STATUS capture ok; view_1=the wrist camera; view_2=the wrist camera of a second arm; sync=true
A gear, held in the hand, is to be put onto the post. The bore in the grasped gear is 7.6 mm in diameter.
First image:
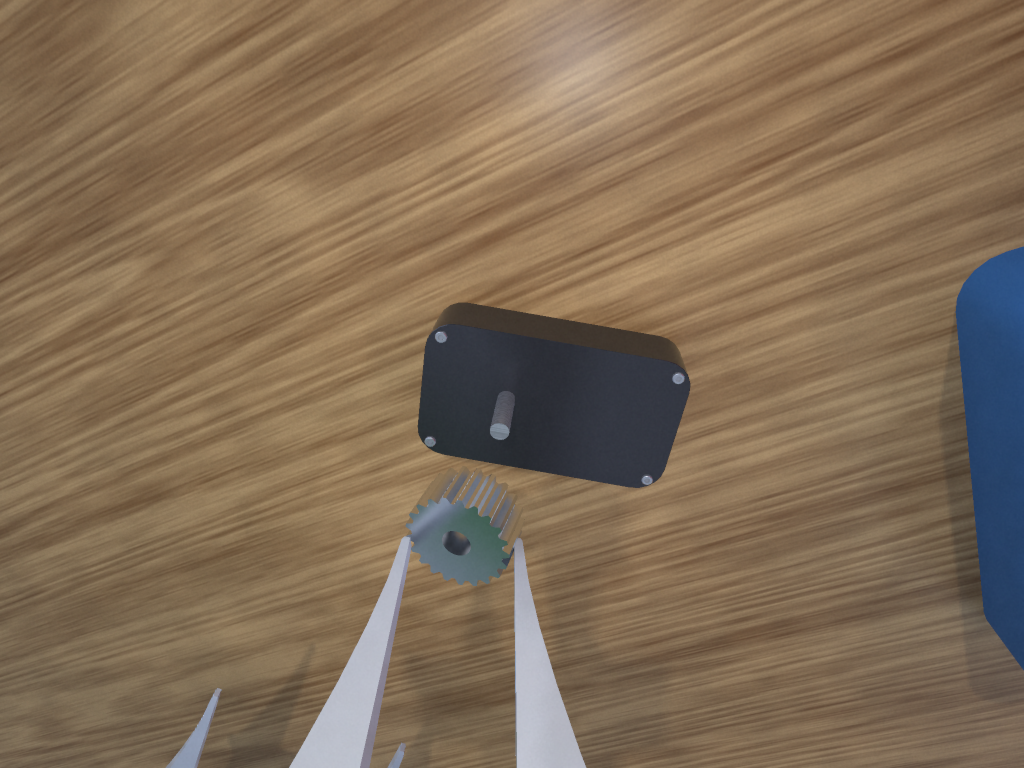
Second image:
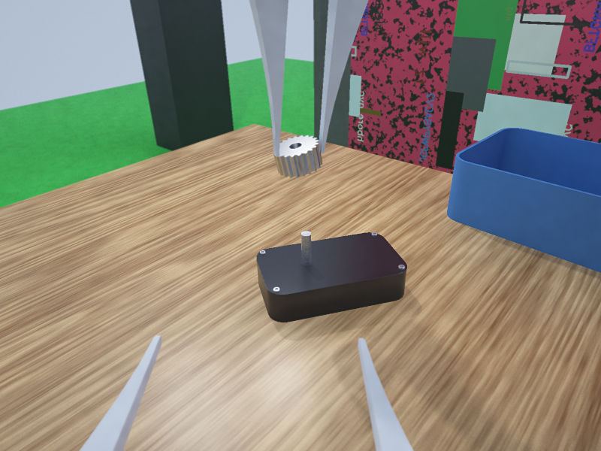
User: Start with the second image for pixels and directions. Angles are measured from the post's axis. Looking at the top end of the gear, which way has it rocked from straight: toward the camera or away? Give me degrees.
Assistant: Toward the camera, 5°

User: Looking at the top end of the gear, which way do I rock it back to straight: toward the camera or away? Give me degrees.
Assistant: Away from the camera, 5°

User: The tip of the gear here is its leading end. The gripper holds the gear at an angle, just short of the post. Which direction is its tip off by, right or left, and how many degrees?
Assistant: Right, 11 degrees

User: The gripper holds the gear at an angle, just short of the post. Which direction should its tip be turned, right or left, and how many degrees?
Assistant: Left, 11 degrees

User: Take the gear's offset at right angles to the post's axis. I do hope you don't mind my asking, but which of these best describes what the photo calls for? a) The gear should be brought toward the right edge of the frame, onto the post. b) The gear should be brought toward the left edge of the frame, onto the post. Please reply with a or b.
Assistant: a

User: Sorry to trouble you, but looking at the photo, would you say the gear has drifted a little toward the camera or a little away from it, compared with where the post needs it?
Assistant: away

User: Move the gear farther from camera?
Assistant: No
